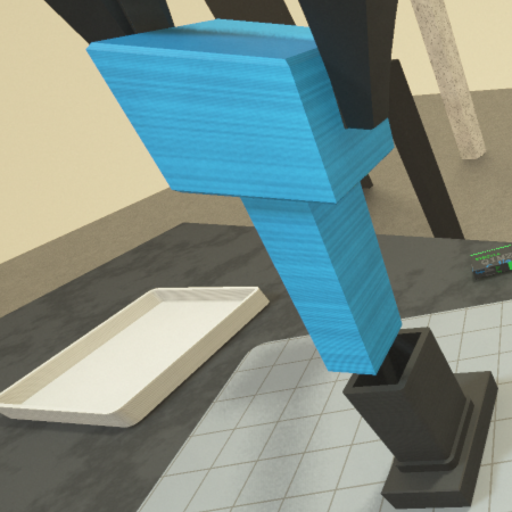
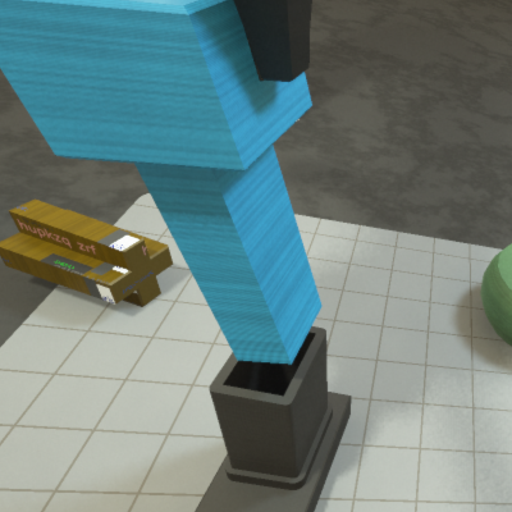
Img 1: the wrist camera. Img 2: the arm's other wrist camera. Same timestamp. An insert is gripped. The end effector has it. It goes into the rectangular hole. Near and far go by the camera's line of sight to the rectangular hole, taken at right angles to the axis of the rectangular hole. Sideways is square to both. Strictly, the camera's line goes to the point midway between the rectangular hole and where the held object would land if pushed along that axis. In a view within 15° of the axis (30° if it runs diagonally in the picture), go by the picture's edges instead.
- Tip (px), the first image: (367, 346)
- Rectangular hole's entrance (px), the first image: (388, 358)
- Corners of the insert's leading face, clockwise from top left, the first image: (360, 321), (402, 324), (375, 374), (328, 371)
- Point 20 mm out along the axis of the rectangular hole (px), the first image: (363, 319)
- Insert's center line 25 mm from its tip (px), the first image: (346, 291)
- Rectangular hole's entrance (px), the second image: (272, 357)
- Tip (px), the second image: (282, 331)
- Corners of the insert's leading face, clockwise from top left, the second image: (274, 302), (322, 306), (291, 364), (237, 360)
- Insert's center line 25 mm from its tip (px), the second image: (257, 269)
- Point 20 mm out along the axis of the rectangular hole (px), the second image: (267, 314)
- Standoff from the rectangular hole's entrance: 9.8 mm
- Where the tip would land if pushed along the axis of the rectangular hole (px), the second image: (284, 351)
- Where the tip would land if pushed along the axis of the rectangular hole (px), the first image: (379, 364)
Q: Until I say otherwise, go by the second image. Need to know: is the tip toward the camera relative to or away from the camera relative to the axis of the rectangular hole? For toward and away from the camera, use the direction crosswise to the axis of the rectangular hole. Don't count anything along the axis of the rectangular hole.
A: Away
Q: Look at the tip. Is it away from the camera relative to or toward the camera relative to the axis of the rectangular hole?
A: Away
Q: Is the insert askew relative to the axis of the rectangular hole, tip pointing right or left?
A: Right
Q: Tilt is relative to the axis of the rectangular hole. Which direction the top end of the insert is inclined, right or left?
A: It is inclined to the left.
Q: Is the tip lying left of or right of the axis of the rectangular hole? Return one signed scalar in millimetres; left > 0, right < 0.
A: -3.6
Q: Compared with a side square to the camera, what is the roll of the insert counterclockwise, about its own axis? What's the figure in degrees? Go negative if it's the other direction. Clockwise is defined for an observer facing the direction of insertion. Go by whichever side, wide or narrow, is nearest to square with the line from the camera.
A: -35.1
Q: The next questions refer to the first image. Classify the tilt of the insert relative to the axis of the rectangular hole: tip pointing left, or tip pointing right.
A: Left
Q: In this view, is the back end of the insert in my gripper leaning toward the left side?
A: No
